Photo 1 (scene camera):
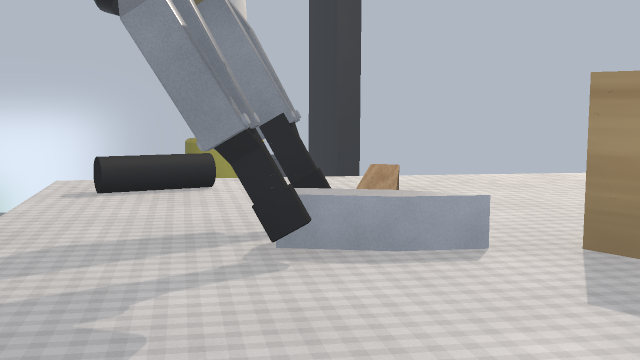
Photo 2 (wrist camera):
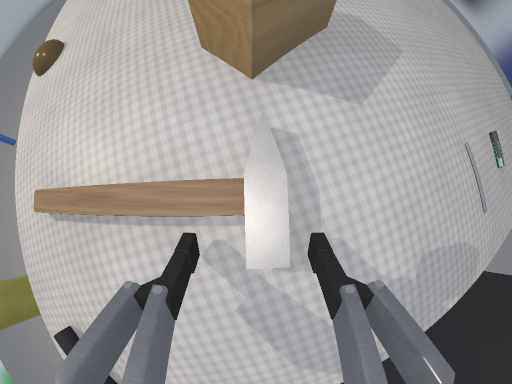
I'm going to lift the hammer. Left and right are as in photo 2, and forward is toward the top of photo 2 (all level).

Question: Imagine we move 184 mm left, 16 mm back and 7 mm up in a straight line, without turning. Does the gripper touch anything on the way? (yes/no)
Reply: yes
